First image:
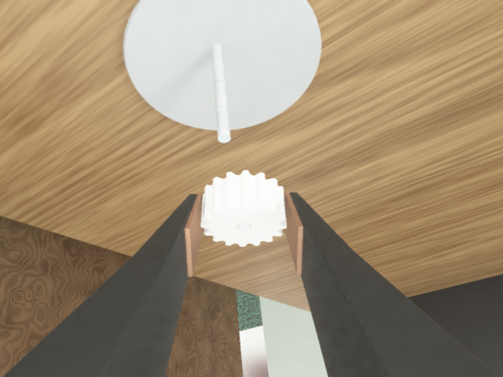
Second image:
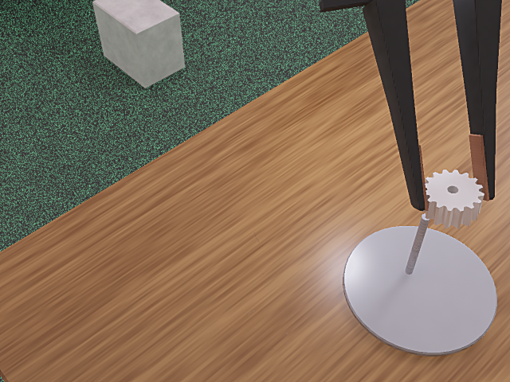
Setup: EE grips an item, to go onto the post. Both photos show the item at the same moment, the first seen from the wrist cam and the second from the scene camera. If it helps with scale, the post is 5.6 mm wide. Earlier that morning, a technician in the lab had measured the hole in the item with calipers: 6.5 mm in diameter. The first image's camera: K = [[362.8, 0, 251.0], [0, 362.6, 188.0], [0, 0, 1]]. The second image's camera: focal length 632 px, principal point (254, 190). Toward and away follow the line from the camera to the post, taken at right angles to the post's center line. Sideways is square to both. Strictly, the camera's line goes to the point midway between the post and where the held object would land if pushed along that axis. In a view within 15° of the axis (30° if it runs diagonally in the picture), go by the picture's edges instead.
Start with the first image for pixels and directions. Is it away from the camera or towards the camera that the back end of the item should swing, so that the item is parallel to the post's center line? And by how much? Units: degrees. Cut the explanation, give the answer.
Away, 4°
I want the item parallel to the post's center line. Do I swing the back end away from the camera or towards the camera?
Away
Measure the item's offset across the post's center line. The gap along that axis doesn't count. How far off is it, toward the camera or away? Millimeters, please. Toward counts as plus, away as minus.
-12.4 mm
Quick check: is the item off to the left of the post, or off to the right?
It's off to the right.
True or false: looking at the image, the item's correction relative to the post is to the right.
False
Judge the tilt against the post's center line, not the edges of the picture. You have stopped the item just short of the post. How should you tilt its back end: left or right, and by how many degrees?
Right, 5°
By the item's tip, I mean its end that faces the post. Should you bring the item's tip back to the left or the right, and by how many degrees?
The left, 5°
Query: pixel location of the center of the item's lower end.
(243, 196)
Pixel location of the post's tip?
(224, 138)
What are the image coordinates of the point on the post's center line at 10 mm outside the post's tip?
(225, 156)
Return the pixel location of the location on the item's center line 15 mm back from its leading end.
(244, 226)
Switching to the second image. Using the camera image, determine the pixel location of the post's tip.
(426, 216)
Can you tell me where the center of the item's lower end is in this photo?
(449, 207)
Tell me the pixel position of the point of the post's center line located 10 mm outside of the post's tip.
(429, 206)
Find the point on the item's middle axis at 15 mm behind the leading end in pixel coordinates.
(452, 190)
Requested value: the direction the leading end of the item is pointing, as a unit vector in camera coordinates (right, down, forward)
[0.09, 0.71, 0.70]
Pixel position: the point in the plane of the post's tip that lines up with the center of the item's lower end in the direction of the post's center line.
(441, 230)
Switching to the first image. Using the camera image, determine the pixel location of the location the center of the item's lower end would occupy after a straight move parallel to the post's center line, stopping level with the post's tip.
(239, 154)
